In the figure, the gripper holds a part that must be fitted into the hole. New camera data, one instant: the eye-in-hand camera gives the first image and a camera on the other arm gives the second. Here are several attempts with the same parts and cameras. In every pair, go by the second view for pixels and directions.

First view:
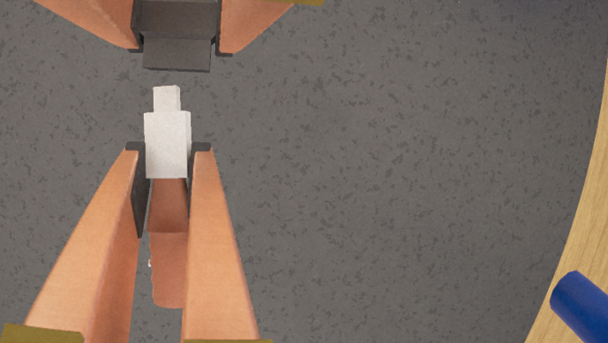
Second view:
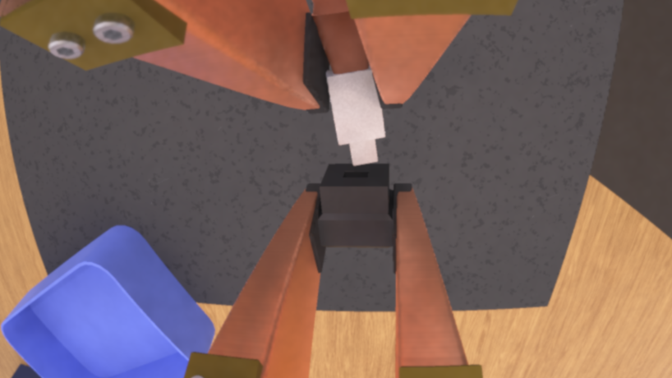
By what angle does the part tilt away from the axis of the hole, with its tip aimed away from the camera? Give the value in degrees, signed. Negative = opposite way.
7
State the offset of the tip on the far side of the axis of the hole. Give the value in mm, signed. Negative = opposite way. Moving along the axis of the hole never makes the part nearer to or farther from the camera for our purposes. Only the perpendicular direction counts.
-2.8
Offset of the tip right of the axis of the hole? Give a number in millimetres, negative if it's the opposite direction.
3.1
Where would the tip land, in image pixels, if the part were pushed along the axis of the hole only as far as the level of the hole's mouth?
(365,177)

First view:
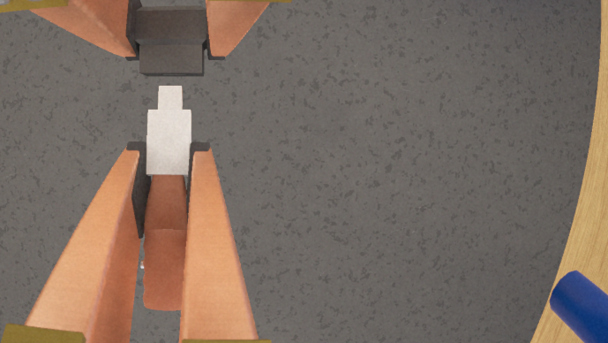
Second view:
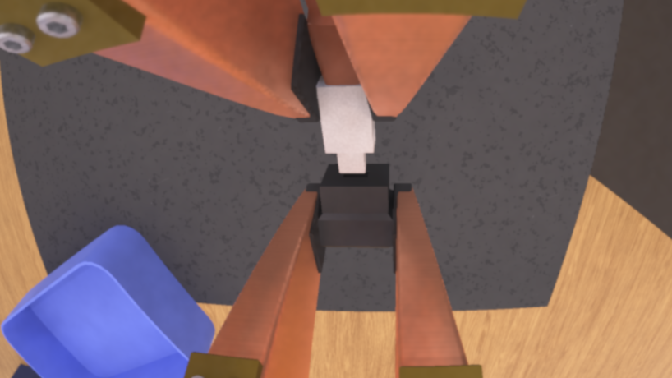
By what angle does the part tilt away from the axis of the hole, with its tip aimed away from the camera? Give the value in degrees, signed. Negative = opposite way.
15
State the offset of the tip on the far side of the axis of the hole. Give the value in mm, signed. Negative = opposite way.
-6.9
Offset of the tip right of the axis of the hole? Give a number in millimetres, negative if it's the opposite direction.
-0.9
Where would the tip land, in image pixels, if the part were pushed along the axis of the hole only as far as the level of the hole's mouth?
(353,183)

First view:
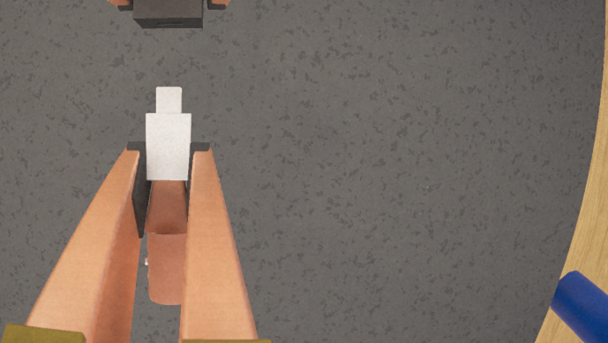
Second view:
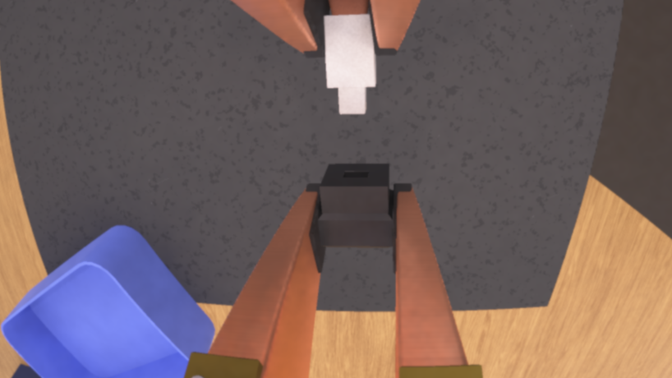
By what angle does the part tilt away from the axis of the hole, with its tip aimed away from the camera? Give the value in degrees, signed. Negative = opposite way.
0
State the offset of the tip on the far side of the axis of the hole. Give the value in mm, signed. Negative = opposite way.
0.0
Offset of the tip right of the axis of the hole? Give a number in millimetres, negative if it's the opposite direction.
0.0
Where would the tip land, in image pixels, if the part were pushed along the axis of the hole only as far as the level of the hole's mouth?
(356,174)
